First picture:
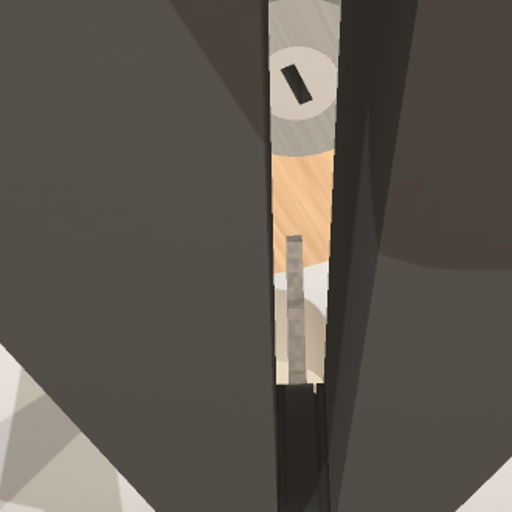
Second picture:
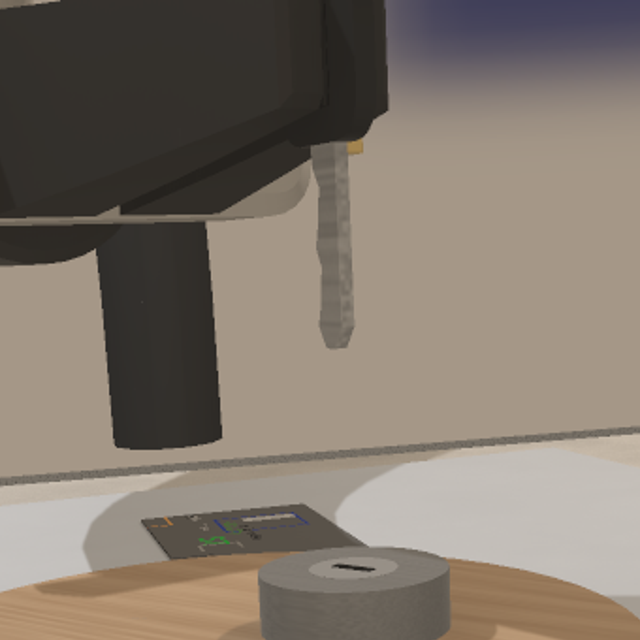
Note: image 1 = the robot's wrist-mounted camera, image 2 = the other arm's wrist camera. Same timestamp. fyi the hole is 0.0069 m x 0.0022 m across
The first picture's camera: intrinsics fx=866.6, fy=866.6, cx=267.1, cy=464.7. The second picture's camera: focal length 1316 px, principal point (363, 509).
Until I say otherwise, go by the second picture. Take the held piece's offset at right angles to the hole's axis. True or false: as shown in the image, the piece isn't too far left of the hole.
False
